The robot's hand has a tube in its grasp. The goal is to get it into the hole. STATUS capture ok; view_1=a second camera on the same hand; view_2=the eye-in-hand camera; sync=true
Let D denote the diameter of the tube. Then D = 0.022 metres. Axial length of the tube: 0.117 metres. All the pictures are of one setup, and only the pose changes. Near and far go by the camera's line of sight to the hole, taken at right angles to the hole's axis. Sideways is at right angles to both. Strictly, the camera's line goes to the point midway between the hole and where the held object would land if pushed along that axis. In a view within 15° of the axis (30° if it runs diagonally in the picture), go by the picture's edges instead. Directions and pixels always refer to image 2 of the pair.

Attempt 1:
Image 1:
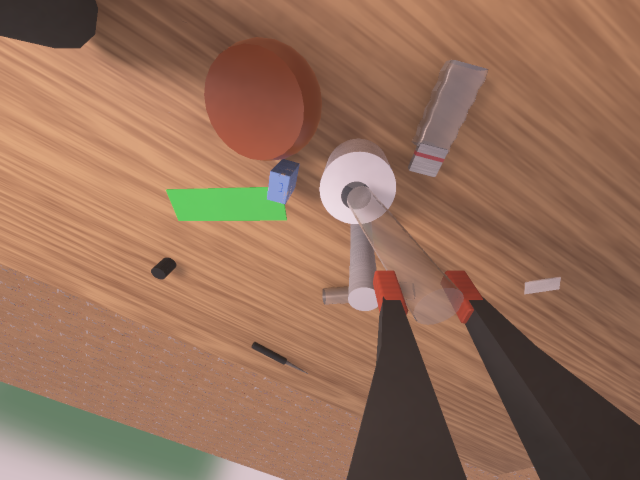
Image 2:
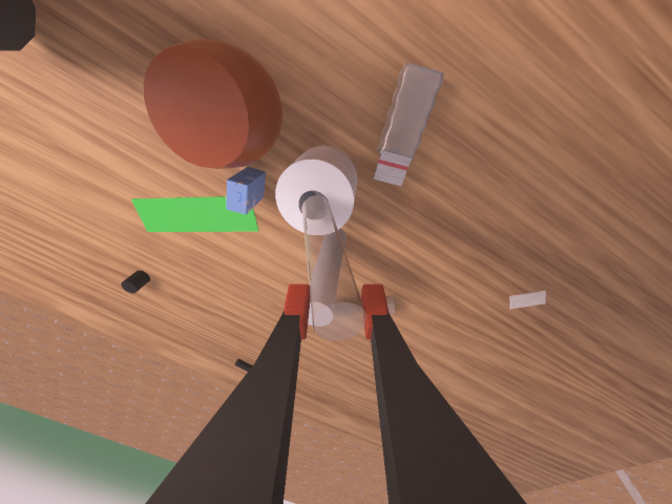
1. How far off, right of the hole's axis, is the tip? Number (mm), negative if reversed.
2.5
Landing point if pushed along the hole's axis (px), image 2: (317, 205)

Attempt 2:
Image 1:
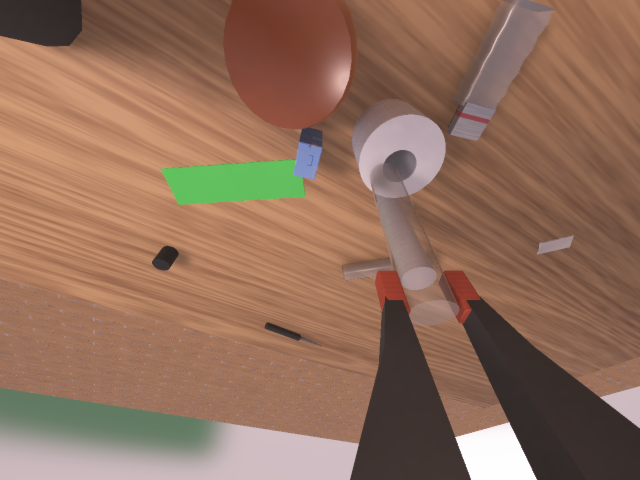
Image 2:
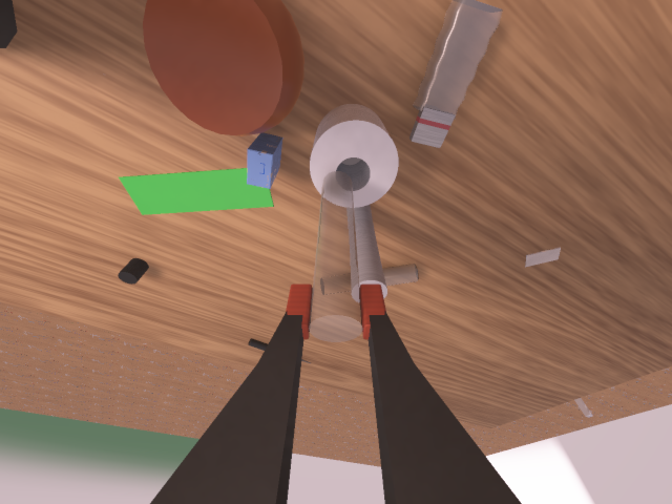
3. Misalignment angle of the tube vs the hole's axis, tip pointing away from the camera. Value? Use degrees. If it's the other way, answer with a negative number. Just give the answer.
-5
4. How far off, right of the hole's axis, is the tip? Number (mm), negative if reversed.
-11.7
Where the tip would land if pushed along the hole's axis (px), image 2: (337, 183)

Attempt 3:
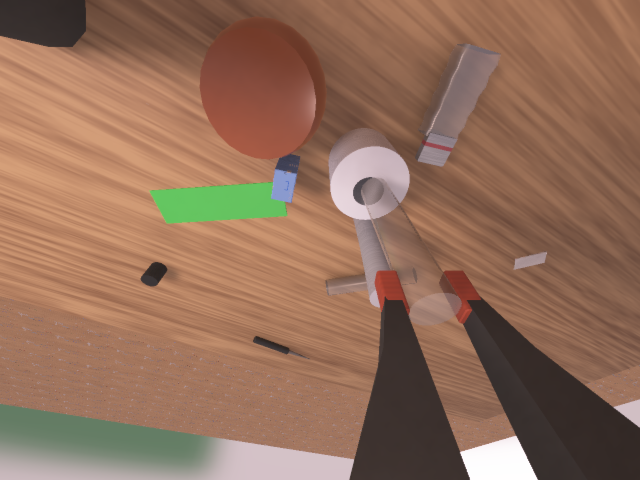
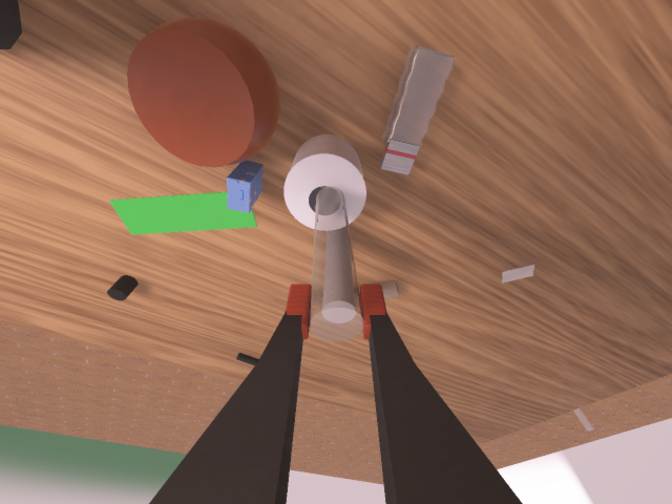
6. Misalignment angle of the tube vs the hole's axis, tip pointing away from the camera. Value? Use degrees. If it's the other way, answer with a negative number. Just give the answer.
0
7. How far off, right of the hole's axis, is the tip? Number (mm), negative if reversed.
4.3
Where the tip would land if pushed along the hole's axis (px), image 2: (330, 198)
